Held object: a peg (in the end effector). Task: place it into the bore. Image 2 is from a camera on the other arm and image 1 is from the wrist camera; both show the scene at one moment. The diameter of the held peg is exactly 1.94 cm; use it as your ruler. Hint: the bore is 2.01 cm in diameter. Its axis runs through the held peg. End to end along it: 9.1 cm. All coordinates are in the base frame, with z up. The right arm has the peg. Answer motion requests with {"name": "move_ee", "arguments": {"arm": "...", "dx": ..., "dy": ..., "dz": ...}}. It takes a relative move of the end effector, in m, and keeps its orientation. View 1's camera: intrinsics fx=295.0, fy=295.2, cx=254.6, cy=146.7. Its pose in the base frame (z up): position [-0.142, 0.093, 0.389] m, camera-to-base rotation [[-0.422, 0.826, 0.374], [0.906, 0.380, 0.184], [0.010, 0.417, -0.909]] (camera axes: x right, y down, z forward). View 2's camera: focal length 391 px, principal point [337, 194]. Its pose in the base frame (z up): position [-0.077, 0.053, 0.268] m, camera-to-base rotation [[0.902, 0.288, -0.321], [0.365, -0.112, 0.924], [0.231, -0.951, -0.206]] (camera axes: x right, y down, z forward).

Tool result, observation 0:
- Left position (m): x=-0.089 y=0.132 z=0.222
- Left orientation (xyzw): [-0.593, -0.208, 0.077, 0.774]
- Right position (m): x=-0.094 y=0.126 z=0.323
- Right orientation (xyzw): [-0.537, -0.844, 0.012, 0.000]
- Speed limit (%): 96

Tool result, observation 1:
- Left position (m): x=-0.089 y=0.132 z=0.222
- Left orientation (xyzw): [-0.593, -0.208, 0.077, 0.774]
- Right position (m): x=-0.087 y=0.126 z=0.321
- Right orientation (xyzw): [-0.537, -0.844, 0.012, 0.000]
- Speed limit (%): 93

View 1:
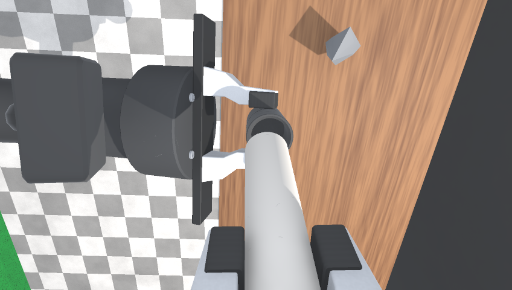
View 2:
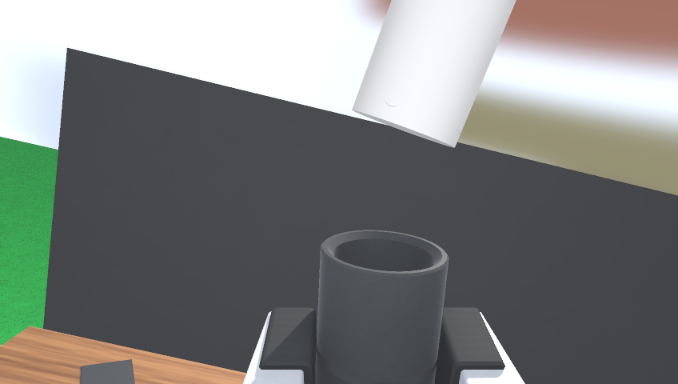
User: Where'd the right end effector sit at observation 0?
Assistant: x=-0.094 y=0.126 z=0.323
